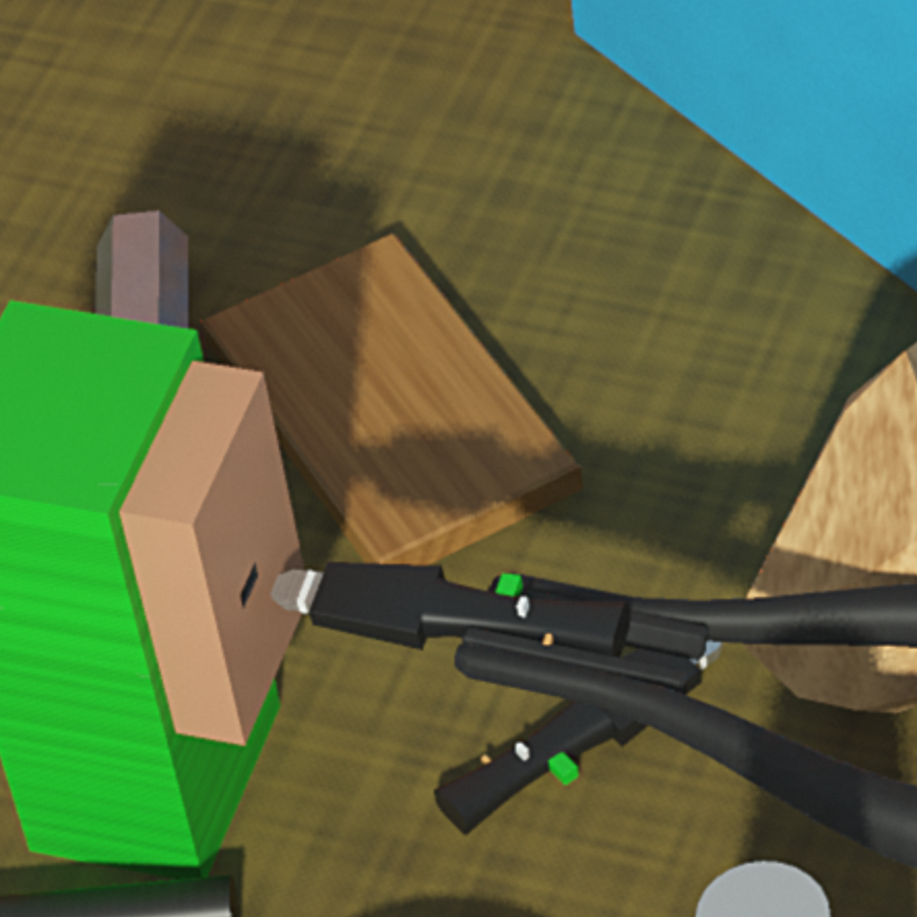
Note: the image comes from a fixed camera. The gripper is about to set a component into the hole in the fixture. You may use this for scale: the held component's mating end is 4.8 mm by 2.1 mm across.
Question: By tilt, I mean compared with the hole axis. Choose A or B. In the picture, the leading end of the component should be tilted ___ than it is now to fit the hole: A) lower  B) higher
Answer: B
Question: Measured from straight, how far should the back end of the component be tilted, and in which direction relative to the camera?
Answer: 1.8°, away from the camera
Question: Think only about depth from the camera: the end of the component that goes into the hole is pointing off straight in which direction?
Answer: Away from the camera
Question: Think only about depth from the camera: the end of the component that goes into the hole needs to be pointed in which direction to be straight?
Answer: Toward the camera
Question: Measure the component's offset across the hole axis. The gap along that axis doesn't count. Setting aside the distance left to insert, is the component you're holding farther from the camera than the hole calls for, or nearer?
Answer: Farther
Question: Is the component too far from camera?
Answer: Yes
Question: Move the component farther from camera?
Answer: No
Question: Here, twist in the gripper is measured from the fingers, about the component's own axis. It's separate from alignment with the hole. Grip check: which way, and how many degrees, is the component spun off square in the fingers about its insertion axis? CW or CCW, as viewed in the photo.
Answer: CCW 16.3°
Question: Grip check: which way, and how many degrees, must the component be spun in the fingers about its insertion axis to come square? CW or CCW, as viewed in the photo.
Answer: CW 16.3°
